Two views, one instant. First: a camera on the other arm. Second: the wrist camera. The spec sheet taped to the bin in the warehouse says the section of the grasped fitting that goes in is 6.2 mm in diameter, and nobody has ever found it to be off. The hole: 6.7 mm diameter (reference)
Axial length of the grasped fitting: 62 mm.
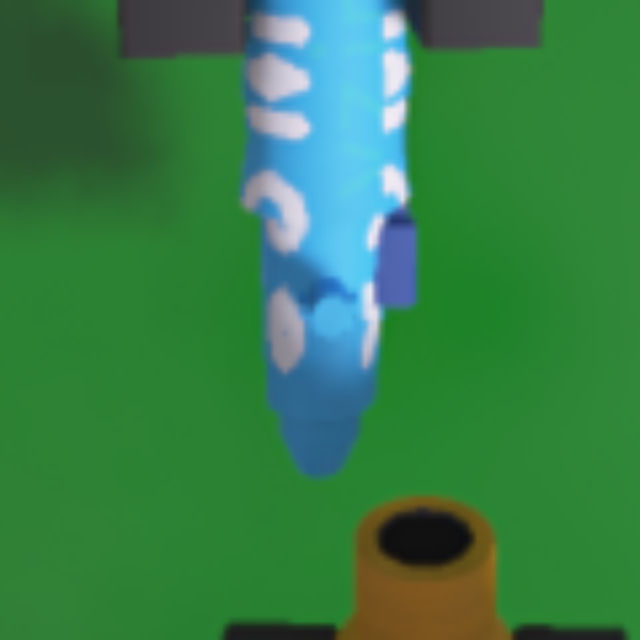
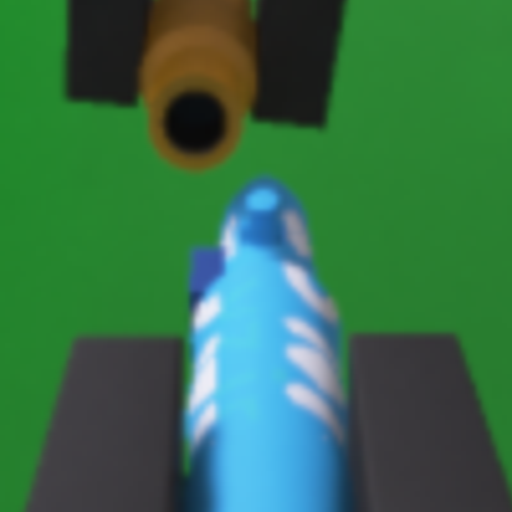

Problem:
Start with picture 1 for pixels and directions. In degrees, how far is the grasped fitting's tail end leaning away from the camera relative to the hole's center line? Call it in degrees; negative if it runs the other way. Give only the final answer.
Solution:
-1
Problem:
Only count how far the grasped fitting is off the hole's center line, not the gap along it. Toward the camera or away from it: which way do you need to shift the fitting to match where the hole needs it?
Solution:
Toward
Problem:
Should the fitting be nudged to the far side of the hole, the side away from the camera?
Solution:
No
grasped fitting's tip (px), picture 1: x=320, y=463
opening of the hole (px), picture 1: x=424, y=536
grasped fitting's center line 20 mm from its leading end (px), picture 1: x=324, y=202
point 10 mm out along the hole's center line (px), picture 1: x=424, y=396
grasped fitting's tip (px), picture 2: x=264, y=193
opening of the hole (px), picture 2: x=195, y=122
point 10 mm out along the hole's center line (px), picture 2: x=191, y=179
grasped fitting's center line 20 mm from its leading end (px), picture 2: x=267, y=331
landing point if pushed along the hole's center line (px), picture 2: x=264, y=179
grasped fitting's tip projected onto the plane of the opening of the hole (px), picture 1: x=319, y=495
